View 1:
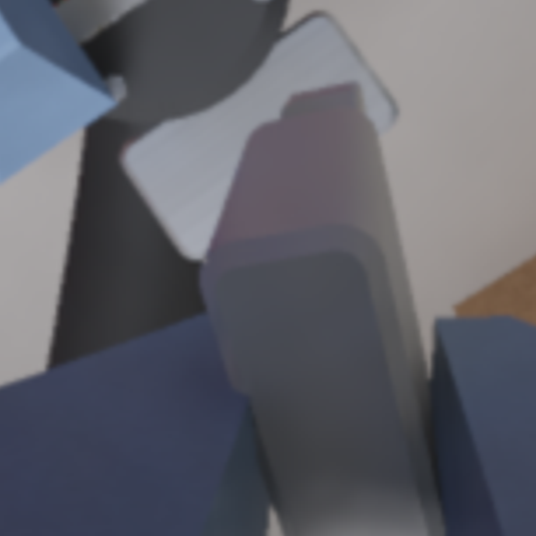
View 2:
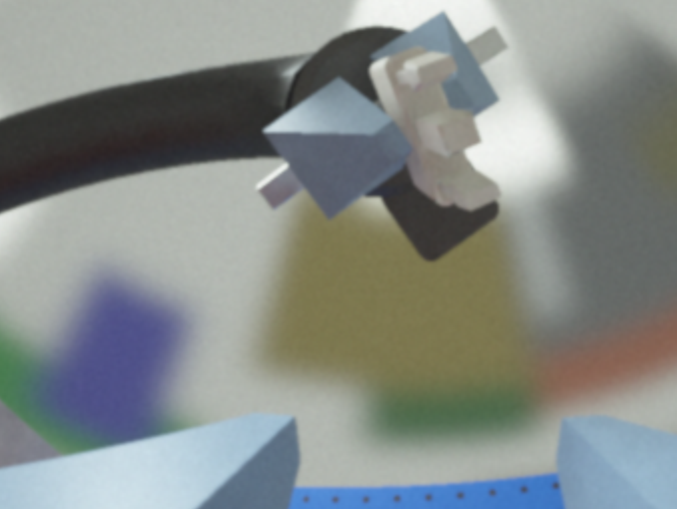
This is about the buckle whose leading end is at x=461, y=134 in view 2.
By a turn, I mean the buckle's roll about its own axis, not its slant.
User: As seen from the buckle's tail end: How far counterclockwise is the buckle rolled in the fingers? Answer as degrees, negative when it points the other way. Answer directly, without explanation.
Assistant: 12
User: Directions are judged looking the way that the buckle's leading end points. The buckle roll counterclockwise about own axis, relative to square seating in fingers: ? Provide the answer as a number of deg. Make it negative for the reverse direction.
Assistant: 12
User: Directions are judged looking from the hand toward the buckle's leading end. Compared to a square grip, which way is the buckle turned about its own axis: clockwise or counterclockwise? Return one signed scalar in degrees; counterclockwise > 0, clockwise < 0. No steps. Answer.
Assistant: 12
